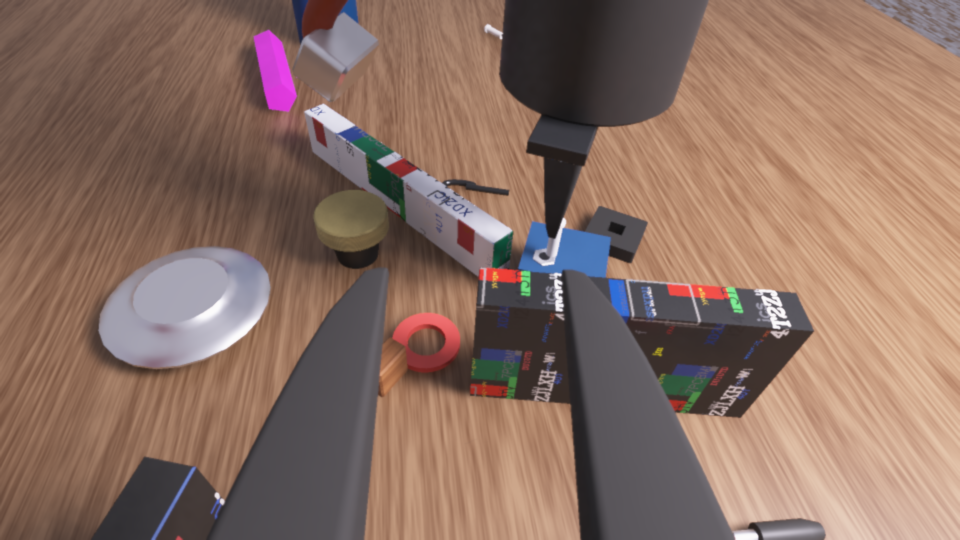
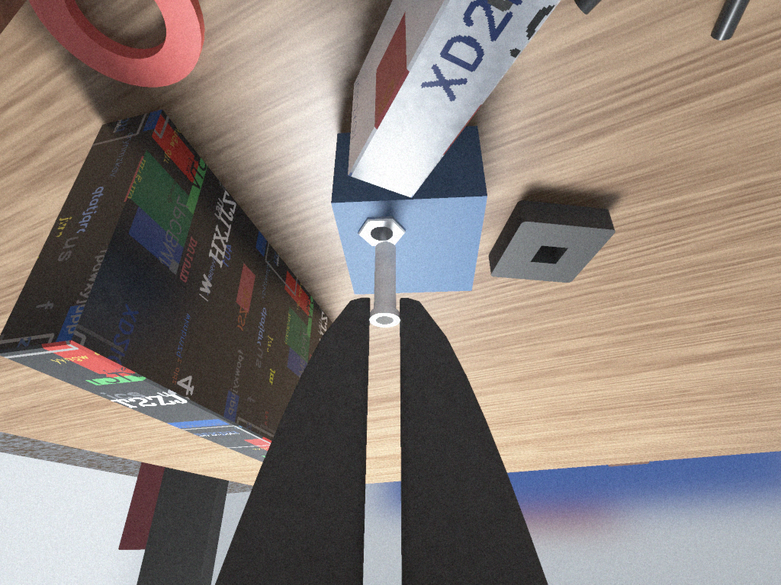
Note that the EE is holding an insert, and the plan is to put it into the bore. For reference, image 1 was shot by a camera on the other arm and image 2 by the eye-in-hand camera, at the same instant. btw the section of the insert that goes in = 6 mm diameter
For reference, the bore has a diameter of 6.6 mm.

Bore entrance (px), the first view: [544, 256]
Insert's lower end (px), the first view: [551, 253]
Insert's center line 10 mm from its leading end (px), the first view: [553, 240]
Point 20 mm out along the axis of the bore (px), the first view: [549, 229]
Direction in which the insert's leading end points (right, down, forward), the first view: [-0.05, 0.69, 0.72]
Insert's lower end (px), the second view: [385, 247]
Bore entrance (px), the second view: [381, 233]
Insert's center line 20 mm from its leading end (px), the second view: [384, 307]
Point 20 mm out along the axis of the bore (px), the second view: [380, 292]
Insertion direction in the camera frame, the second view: [0.00, -0.86, 0.51]
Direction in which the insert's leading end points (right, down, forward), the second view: [0.00, -0.86, 0.51]
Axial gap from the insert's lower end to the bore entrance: 3 mm
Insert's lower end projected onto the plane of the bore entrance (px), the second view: [385, 240]
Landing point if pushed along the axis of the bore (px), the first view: [550, 256]
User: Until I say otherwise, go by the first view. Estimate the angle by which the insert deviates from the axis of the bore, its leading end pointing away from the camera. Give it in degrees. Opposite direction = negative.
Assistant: 0
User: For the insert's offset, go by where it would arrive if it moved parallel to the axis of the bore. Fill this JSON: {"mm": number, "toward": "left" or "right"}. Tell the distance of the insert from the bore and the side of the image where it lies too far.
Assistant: {"mm": 3, "toward": "right"}
